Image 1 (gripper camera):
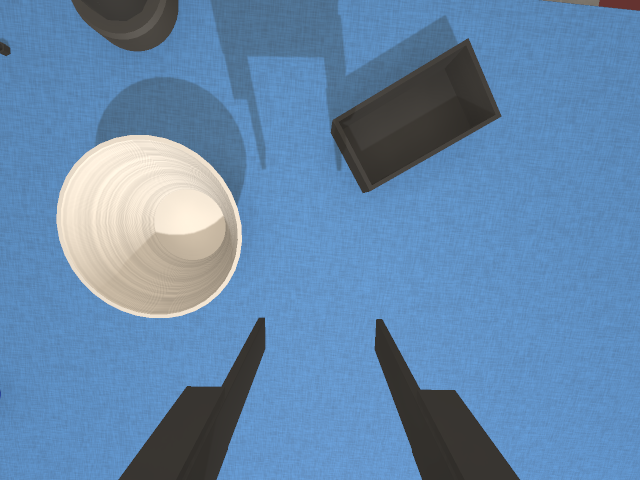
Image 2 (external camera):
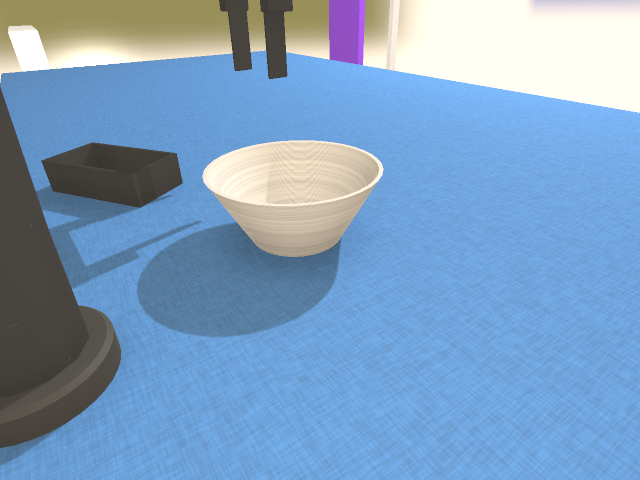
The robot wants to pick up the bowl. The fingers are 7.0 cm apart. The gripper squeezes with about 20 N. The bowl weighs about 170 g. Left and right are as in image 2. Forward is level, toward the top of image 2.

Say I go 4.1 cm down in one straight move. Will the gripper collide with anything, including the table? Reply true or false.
false
